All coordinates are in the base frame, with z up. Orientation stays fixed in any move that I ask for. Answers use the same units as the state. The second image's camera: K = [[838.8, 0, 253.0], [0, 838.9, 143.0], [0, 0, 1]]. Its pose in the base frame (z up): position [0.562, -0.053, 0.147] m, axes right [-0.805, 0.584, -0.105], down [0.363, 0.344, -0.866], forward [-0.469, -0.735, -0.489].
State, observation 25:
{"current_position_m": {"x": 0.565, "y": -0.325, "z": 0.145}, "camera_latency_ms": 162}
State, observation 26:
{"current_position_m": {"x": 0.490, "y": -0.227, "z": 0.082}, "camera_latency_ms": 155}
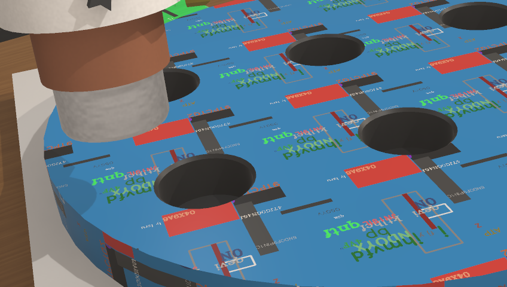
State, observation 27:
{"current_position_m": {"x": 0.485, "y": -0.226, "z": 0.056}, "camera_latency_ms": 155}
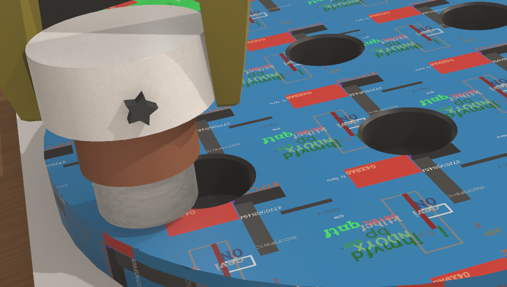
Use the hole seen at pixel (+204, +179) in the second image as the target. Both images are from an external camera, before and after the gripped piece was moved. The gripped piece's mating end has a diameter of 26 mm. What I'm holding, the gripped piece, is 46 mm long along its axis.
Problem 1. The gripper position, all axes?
{"x": 0.485, "y": -0.226, "z": 0.056}
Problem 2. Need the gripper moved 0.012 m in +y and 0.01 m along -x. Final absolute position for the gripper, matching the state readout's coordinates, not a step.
{"x": 0.475, "y": -0.214, "z": 0.056}
